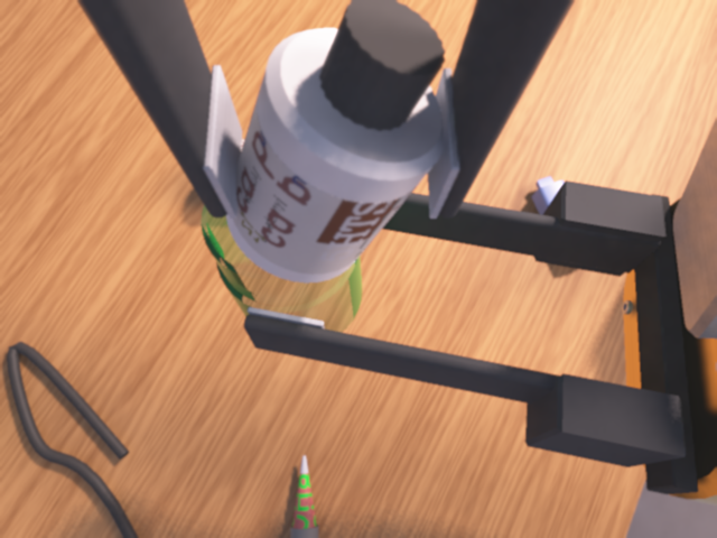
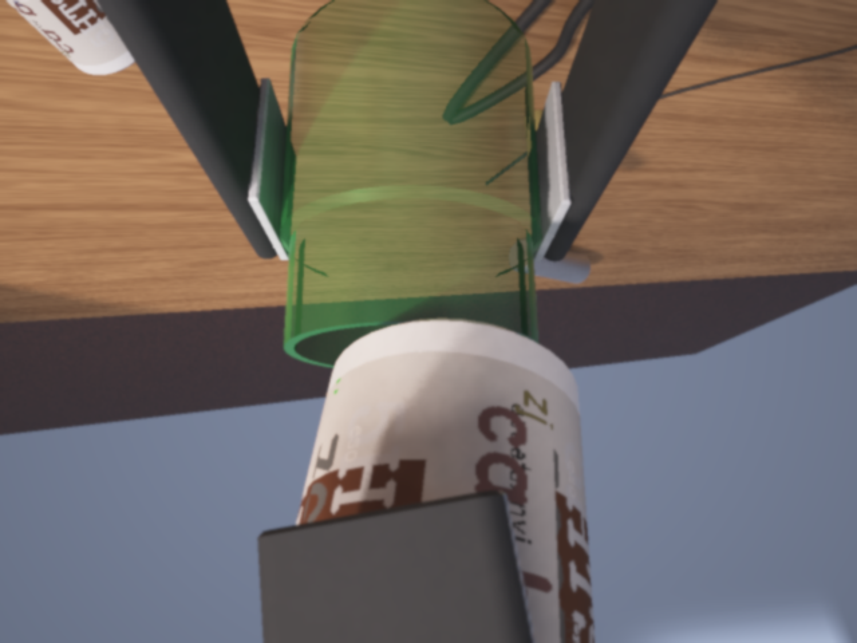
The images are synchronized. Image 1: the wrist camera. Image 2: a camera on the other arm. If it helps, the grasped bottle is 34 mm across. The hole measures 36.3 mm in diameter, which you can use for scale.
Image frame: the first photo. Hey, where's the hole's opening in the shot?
[276, 212]
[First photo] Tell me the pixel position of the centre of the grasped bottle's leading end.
[296, 222]
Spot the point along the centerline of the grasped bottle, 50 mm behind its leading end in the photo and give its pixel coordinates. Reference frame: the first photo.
[383, 60]
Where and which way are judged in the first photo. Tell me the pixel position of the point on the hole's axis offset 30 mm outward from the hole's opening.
[249, 131]
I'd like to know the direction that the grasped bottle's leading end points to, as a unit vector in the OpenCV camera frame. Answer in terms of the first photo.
[-0.38, 0.45, 0.81]
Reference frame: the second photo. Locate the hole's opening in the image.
[412, 352]
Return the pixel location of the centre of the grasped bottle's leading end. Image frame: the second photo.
[454, 384]
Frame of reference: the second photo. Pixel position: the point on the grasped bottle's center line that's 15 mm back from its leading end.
[445, 485]
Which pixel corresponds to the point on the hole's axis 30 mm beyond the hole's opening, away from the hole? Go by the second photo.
[412, 556]
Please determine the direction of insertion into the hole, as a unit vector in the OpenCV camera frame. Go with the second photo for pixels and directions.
[-0.01, -0.97, 0.25]
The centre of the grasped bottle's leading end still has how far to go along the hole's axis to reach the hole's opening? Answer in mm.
6.4 mm
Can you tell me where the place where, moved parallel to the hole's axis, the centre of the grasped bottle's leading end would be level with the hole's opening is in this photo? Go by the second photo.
[453, 341]
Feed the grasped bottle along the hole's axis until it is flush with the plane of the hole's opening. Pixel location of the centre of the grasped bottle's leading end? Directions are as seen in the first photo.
[299, 236]
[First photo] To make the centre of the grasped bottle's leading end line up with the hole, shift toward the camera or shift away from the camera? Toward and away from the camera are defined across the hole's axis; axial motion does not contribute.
Away
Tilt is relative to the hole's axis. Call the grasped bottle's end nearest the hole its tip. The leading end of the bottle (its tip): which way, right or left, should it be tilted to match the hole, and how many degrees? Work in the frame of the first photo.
Right, 24°
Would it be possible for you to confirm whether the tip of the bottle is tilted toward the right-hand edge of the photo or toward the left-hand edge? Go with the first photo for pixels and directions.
It is tilted toward the left-hand edge.
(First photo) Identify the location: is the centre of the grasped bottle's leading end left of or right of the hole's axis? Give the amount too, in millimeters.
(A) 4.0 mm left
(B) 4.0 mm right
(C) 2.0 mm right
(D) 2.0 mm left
B
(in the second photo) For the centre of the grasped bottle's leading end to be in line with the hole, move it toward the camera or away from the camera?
Away
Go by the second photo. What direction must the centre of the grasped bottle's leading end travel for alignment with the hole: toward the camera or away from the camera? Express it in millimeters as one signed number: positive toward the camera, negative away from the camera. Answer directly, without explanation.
-7.8
